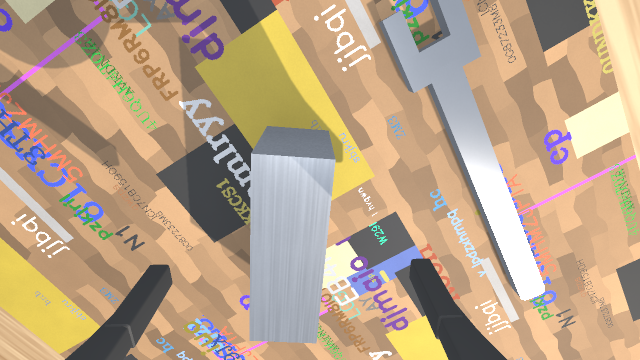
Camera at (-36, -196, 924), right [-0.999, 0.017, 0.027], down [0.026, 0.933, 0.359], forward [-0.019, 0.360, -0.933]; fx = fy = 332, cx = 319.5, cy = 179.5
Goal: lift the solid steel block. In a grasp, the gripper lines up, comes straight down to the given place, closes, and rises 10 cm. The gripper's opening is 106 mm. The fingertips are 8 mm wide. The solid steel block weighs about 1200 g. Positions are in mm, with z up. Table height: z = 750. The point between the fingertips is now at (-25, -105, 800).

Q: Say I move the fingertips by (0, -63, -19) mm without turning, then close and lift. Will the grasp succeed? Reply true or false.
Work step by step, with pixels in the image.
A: Open fingertips: (163, 123) and (409, 120)
Their height above the table: 32 mm
Way in: clear.
Between the pads: nothing. They close 4 mm to the side of it.
Answer: false
